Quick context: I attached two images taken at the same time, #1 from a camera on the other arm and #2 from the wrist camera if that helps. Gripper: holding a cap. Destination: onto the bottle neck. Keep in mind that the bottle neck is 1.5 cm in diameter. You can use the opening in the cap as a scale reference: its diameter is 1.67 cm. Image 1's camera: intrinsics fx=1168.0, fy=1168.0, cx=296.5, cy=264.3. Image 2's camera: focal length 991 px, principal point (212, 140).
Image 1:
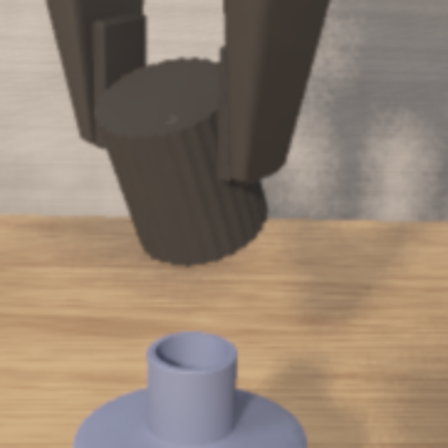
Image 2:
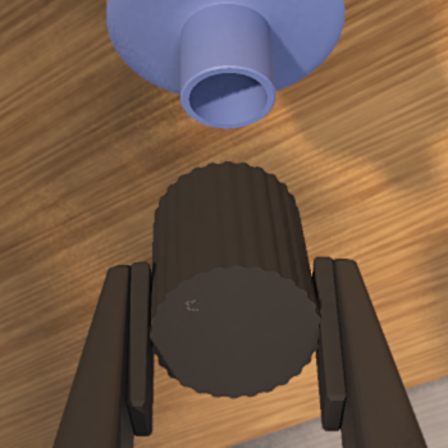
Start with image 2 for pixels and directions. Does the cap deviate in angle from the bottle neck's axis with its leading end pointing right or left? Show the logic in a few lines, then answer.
Leading end at (226, 224)
20 mm back along its center line: (234, 314)
If it were straight, that would be at (230, 351)
The difference has a component of 4.8 px right
At about 7.8 px/mm, that's 4.8 / 7.8 = 0.6 mm
Its rear end leans asin(0.6 / 20) = 2° that way, so its leading end points left
So: Left
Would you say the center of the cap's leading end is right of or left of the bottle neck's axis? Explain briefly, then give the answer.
Leading end at (226, 224), bottle neck at (228, 99)
Gap along the axis ≈ 22.3 mm
Pushed straight on, it lands at (223, 106)
Its miss has a component of 5.0 px left
Scale that way ≈ 6.38 px/mm
Offset = 5.0 / 6.38 = 0.8 mm
So: Left
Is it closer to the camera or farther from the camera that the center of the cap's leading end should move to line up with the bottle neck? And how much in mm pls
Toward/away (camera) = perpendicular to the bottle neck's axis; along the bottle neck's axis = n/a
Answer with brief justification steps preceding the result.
Image 2: leading end at (226, 224), bottle neck at (228, 99)
Image 1: leading end at (203, 223), bottle neck at (192, 350)
Let g be the gap along the axis, d the offset away from image 2's camera, and s the offset to the right in image 2
s ≈ -0.8 mm
In image 2 it looks 17.9 mm out along the axis: 0.76 g + 0.65 d = 17.9
In image 1 it looks 1.6 mm across the axis (right is positive): 0.62 d - 0.79 s = 1.6
Solving: g = 22.2 mm, d = 1.6 mm
So: Closer, 1.6 mm
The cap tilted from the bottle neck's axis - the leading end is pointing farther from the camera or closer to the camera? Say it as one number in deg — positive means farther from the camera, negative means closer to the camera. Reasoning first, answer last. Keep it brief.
If it were straight, the cap would be seen about 56° from end-on
It's seen about 34° from end-on
Its rear end leans 56 - 34 = 22° closer to the camera, so its leading end points farther from the camera
So: 22
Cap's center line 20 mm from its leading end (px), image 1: (171, 118)
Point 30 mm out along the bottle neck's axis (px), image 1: (194, 178)
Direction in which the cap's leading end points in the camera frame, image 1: [0.19, 0.75, 0.63]
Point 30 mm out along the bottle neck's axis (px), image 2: (233, 264)
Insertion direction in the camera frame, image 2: [-0.02, -0.78, 0.62]
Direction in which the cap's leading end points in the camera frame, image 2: [-0.03, -0.49, 0.87]
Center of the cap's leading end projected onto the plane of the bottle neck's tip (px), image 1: (201, 348)
